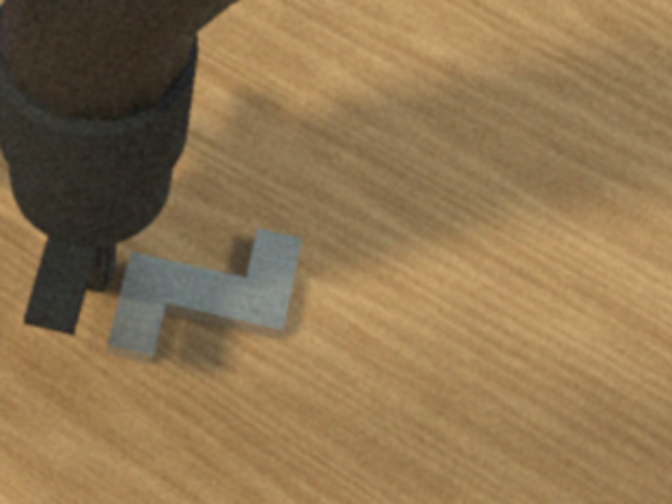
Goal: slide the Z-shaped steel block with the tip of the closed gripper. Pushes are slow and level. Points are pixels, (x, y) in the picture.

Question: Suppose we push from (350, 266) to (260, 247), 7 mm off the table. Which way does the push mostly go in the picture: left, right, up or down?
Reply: left

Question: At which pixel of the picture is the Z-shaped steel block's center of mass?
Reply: (205, 295)

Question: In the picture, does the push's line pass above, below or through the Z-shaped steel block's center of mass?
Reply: Above it

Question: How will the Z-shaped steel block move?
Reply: It slides, and turns counterclockwise by about 15° (seen from above).
